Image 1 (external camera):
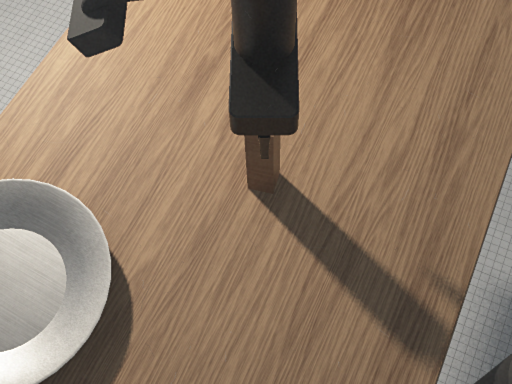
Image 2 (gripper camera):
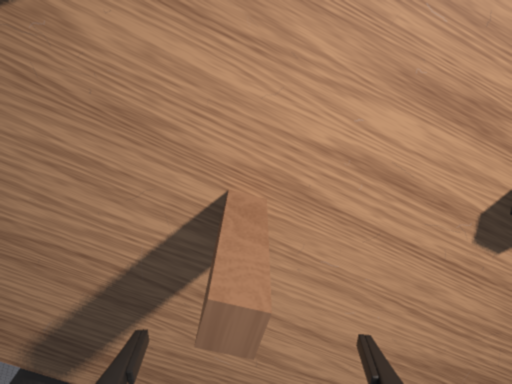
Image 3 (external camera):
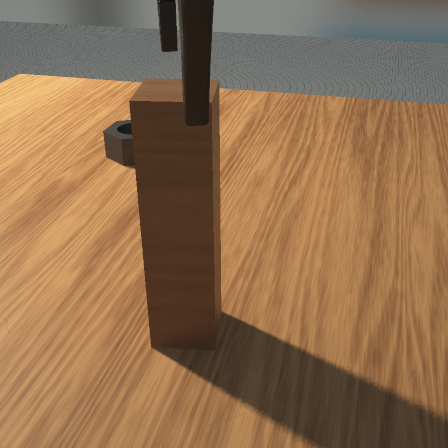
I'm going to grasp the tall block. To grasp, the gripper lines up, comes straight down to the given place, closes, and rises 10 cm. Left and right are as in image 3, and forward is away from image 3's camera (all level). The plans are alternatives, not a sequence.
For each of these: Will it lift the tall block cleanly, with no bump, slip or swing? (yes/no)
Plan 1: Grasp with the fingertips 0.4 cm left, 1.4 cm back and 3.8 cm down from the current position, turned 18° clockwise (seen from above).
yes
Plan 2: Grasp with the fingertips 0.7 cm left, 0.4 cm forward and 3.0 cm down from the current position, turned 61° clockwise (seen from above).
no
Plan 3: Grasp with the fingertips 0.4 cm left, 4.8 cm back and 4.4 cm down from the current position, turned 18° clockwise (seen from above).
no
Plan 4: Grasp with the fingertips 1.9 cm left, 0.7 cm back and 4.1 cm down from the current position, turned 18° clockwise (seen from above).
no
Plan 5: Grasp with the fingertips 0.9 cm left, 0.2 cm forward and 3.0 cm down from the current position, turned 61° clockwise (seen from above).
no
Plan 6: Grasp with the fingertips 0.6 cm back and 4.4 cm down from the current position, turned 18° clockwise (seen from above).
yes
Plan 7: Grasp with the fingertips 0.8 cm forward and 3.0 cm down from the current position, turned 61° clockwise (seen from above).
no
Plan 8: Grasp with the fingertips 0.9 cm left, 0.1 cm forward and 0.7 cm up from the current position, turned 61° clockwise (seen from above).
no
